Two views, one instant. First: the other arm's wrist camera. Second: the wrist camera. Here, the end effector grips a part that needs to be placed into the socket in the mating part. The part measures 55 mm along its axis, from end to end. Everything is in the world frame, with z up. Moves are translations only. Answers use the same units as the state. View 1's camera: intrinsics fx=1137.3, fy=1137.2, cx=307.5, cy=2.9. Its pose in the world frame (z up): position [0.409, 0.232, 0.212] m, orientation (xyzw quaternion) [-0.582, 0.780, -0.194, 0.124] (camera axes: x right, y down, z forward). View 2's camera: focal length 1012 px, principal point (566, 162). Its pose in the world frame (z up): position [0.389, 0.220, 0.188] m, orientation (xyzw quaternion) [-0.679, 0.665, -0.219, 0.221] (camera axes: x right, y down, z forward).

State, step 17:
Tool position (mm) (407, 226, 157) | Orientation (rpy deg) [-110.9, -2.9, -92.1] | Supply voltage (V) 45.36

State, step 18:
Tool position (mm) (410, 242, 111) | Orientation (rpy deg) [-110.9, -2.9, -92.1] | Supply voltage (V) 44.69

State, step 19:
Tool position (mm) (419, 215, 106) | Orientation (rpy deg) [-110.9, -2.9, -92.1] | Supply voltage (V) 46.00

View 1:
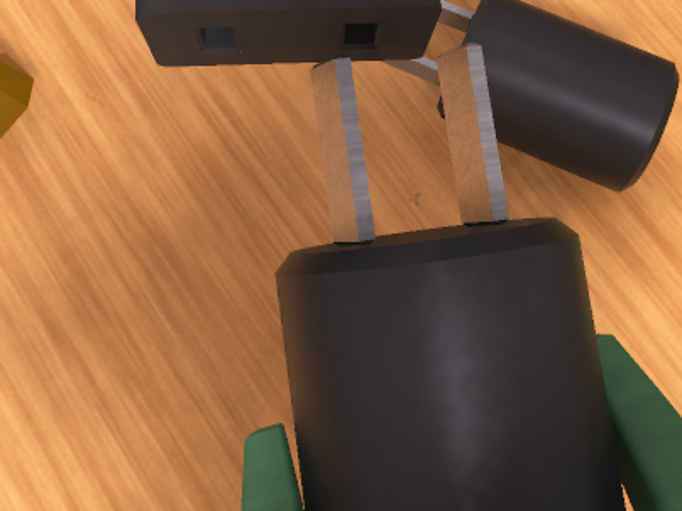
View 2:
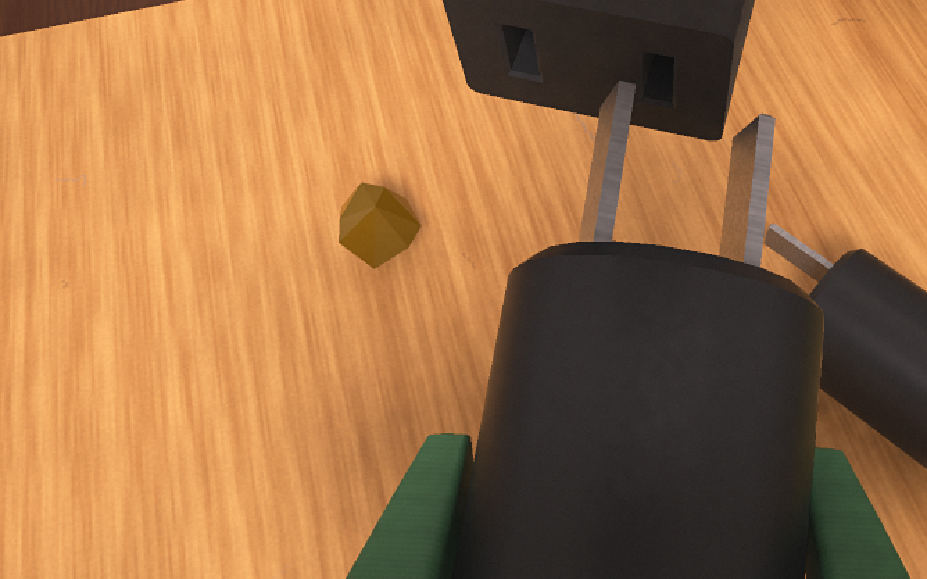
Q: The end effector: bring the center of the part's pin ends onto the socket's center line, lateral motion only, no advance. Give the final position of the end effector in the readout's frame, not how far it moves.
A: (421, 224, 107)
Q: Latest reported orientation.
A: [-110.9, -2.9, -92.1]
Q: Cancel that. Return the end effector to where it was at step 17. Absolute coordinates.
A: (407, 226, 157)
